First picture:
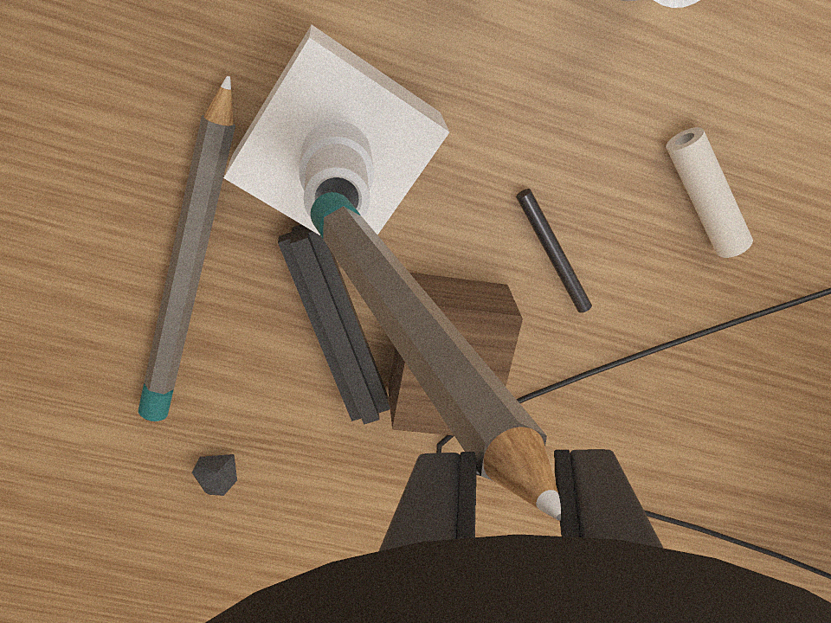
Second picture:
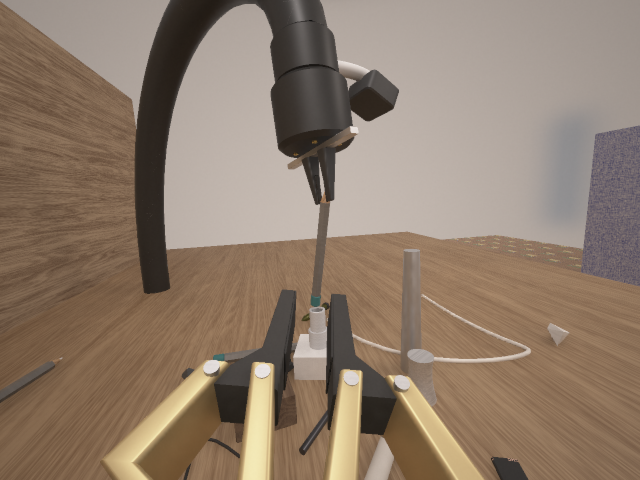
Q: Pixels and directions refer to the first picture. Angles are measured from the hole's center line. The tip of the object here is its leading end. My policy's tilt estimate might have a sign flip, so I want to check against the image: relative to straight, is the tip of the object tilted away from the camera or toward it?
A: The tip is tilted away from the camera.
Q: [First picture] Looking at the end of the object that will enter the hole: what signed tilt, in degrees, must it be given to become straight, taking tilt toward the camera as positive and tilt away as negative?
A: 2°
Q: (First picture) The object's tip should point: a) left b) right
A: b
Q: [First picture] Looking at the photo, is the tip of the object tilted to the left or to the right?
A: To the left.
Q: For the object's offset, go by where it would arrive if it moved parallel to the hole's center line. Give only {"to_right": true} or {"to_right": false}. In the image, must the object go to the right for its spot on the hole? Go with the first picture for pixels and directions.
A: {"to_right": true}
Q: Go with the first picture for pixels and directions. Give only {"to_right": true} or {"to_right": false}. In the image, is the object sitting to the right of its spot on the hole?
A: {"to_right": false}
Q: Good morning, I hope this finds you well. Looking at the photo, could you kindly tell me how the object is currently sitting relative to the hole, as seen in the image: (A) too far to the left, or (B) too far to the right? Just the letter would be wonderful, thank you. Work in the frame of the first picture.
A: A
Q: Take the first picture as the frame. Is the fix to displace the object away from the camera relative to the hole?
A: No
